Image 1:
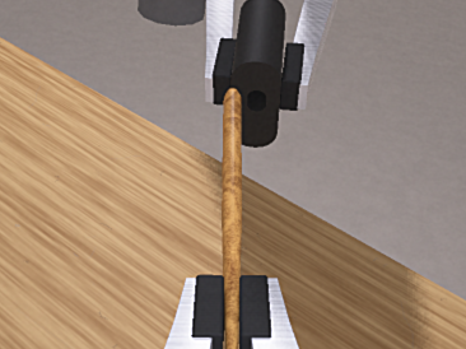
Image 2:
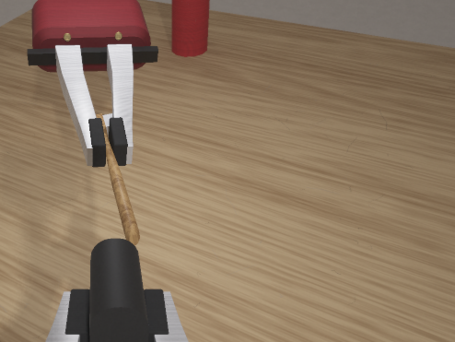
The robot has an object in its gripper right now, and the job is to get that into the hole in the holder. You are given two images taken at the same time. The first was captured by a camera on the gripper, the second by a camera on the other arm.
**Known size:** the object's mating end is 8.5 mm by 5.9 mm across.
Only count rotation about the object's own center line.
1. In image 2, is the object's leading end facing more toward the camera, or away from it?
Toward

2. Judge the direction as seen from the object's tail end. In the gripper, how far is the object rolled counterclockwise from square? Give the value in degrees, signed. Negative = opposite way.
-10

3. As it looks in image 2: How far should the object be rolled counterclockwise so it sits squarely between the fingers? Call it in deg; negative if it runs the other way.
-10
